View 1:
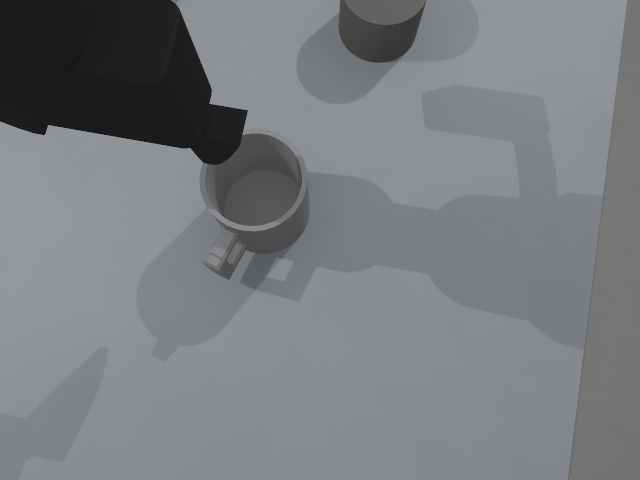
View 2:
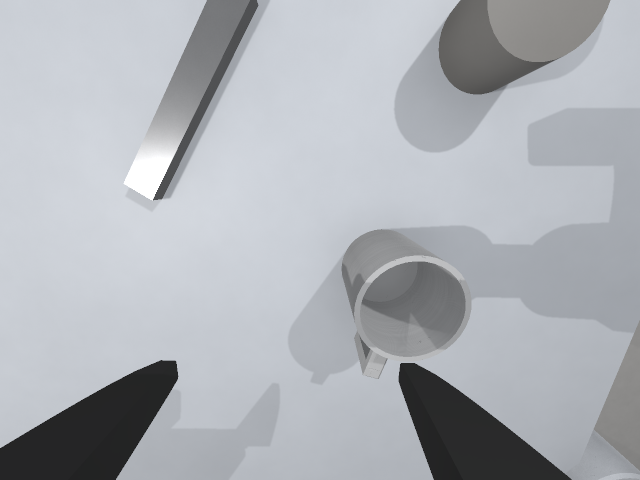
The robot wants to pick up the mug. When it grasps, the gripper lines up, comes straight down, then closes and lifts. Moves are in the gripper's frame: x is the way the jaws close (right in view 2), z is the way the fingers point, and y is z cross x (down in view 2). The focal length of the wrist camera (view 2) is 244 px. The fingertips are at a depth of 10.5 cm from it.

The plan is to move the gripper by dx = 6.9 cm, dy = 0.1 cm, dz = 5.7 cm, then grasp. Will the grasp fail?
No.
